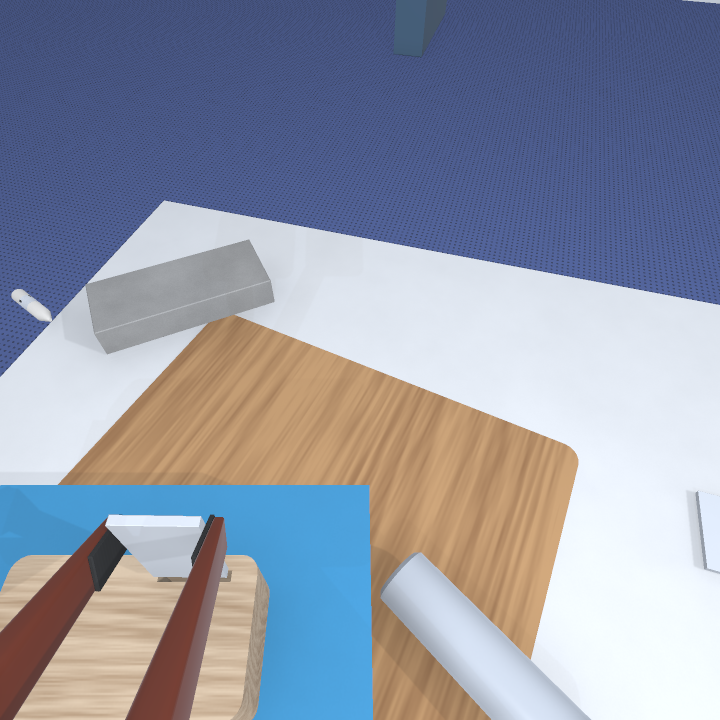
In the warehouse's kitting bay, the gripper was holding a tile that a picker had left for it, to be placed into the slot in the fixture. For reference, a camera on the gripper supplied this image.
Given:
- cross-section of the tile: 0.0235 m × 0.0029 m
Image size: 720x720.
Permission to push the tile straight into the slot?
No. Tilt the tile's tail end 2° left, pivoting on its leading end. Then slide it straight in.

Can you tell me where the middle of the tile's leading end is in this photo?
(191, 572)

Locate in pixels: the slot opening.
(194, 576)

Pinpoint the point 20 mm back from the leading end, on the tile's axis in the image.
(176, 552)

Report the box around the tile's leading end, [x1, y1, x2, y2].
[153, 567, 228, 577]

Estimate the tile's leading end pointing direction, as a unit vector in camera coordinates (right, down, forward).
[-0.04, 0.63, 0.78]

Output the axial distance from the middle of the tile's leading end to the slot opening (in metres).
0.0040

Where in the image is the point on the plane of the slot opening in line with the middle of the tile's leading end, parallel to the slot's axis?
(194, 576)

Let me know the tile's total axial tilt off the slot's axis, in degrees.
3
